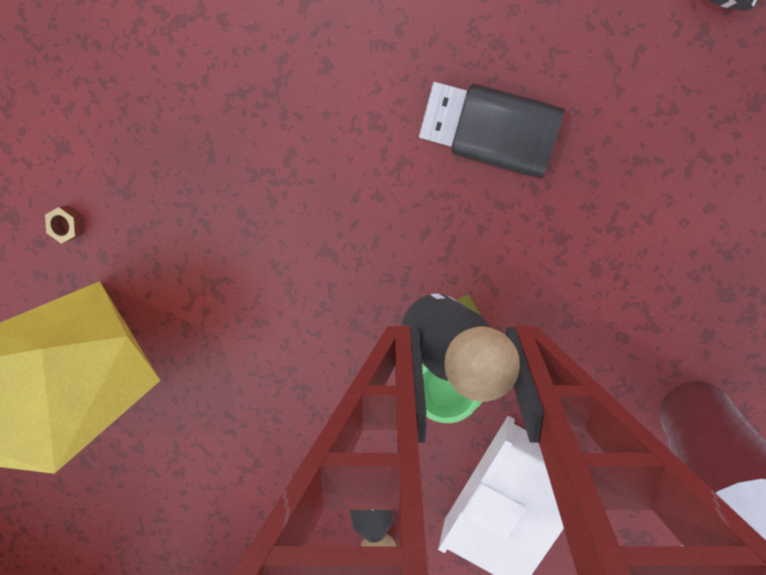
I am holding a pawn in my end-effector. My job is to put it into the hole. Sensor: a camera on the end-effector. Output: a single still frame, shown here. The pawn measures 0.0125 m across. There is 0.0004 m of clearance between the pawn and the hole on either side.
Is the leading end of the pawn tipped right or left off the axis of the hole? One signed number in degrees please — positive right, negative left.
-24
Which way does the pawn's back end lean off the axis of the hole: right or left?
Right
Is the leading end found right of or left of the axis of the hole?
Left
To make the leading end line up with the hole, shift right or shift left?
Right
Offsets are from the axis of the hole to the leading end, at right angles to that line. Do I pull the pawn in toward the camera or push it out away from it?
Push it out away from the camera, 24 mm.
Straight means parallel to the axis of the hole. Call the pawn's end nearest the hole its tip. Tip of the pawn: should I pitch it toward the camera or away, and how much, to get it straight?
Toward, 6°
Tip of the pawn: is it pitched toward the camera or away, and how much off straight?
Away, 6°
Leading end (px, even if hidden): (433, 326)
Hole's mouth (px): (445, 391)
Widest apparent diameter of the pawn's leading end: 63 px
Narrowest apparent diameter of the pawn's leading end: 57 px
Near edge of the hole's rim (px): (451, 365)
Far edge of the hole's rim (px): (440, 417)
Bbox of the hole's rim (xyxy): [417, 364, 474, 417]
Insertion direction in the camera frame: [0.15, -0.23, 0.96]
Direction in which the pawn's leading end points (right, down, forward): [-0.27, -0.20, 0.94]
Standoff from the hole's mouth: 31 mm
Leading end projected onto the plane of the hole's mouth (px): (444, 287)
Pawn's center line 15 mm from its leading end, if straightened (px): (425, 353)
